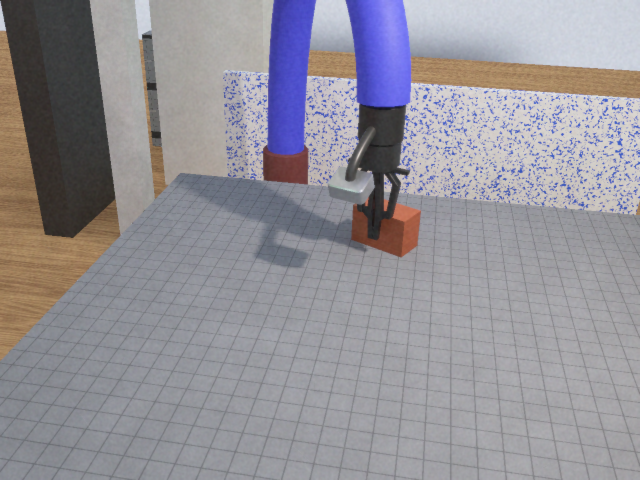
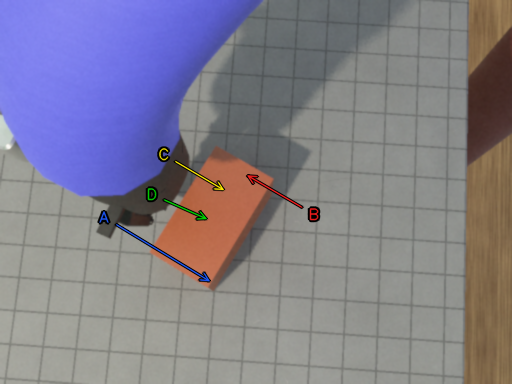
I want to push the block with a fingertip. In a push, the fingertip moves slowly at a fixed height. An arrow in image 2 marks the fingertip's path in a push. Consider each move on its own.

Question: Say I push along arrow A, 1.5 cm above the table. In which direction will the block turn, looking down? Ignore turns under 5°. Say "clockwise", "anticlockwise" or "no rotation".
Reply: anticlockwise

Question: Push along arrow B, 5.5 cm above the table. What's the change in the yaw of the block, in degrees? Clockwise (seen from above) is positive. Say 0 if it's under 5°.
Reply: -20

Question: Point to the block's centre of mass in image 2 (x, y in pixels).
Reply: (214, 221)
